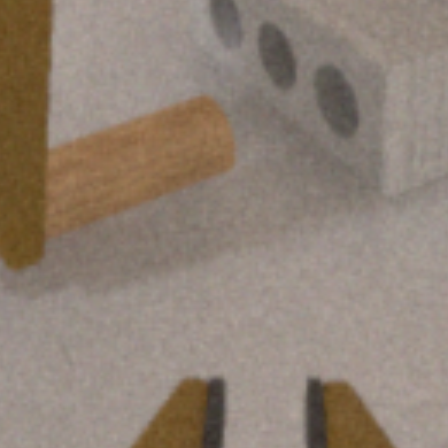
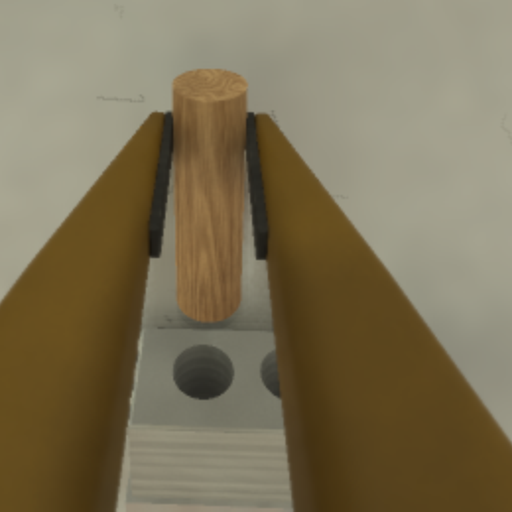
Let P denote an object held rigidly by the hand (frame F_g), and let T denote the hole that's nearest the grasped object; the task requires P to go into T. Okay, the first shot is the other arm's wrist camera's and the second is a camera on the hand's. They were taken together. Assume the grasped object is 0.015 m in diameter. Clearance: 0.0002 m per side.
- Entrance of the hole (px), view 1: (335, 101)
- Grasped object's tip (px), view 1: (215, 132)
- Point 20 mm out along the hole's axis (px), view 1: (246, 132)
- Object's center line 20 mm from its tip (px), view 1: (118, 168)
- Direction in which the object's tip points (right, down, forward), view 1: [0.86, -0.35, 0.37]
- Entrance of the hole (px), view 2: (203, 370)
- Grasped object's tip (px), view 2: (208, 296)
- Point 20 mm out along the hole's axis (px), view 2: (203, 309)
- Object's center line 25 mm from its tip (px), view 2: (209, 206)
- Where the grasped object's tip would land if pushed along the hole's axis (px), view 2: (207, 376)
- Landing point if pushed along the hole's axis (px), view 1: (332, 91)
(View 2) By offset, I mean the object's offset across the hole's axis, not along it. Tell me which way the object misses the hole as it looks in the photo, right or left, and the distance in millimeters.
Right, 1.1 millimeters
